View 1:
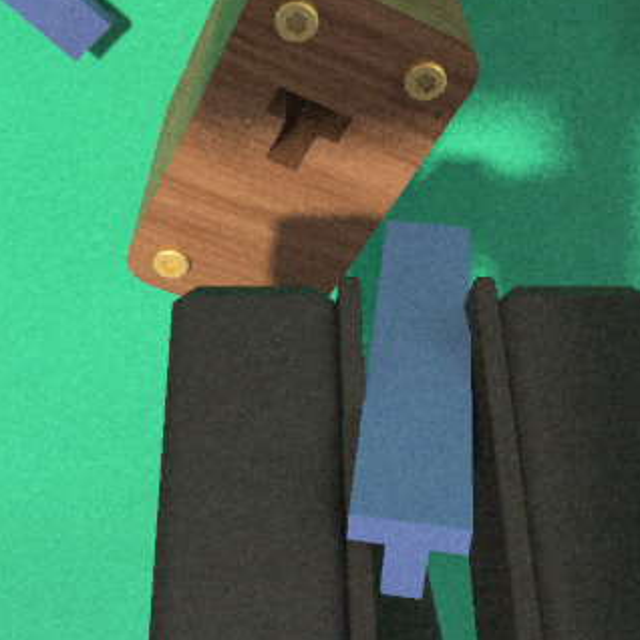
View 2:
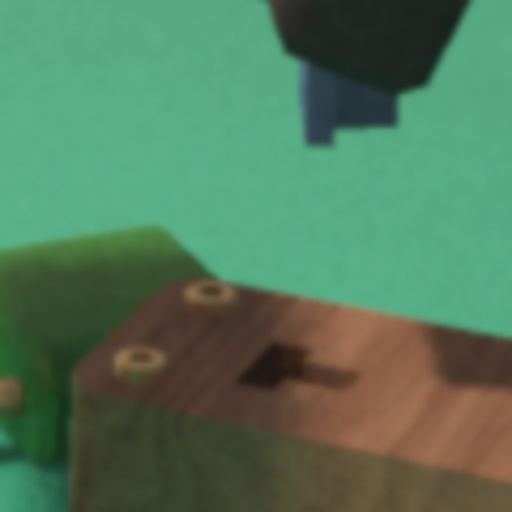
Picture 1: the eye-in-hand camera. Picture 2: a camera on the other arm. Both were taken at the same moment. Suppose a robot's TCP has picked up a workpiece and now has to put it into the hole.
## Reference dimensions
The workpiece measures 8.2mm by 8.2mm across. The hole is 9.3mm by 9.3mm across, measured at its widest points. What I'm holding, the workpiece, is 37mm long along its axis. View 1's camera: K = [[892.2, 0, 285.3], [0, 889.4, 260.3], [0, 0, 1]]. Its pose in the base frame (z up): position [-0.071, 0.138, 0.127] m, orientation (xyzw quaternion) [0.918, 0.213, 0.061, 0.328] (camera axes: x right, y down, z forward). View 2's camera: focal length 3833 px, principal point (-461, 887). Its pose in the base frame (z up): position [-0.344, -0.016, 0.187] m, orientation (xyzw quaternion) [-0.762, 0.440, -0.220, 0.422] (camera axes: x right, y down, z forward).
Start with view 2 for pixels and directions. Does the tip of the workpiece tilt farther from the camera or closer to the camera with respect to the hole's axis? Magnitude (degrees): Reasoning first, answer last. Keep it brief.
If it were straight, the workpiece would be seen about 68° from end-on
It's seen about 60° from end-on
Its back end leans 68 - 60 = 8° closer to the camera, so its tip points farther from the camera
So: 8 degrees farther
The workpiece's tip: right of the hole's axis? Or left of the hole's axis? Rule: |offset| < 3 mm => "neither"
neither
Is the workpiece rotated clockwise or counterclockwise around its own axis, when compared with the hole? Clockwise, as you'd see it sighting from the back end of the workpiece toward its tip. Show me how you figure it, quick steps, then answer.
Across its tip, its midline runs from (301, 124) to (396, 118)
Matched to the hole, that would run from (305, 113) to (393, 129)
So it's rolled about 26° counterclockwise
So: counterclockwise
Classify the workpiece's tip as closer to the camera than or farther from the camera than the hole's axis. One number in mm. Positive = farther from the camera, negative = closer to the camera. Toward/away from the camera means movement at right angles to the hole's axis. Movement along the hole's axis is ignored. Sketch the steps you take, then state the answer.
View 2: tip at (349, 121), hole at (304, 372)
View 1: tip at (424, 257), hole at (298, 134)
Let g be the gap along the axis, d the offset away from view 2's camera, and s the offset to the right in view 2
s ≈ 2.1 mm
In view 2 it looks 22.1 mm out along the axis: 0.9 g + 0.43 d = 22.1
In view 1 it looks 13.3 mm across the axis (right is positive): 1.0 d - 0.09 s = 13.3
Solving: g = 18.1 mm, d = 13.5 mm
So: +13.5
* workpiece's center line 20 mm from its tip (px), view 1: (415, 391)
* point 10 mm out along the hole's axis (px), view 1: (296, 182)
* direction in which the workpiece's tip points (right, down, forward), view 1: [0.16, -0.57, 0.81]
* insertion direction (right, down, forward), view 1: [0.03, -0.63, 0.78]
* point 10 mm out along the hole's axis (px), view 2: (312, 267)
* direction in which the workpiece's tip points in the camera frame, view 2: [0.11, 0.75, 0.65]
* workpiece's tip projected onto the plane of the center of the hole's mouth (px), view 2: (333, 308)
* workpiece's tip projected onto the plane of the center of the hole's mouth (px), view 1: (410, 162)
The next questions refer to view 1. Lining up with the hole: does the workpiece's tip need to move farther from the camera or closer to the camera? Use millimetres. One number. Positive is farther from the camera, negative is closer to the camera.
-4.9
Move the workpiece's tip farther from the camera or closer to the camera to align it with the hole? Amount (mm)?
4.9 mm closer
